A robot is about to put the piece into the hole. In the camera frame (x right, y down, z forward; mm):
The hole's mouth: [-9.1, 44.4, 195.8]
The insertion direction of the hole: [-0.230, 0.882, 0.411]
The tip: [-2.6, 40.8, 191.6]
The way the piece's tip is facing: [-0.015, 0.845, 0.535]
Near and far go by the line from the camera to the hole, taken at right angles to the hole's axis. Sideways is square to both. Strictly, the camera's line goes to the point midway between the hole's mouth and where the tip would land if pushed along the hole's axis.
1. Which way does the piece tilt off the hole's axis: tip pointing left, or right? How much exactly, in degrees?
Right, 11°

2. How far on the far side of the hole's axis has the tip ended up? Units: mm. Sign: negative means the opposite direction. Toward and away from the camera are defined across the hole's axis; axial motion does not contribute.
-2

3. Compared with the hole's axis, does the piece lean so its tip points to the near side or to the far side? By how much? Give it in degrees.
Far side, 9°

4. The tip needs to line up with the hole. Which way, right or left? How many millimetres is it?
Left, 5 mm
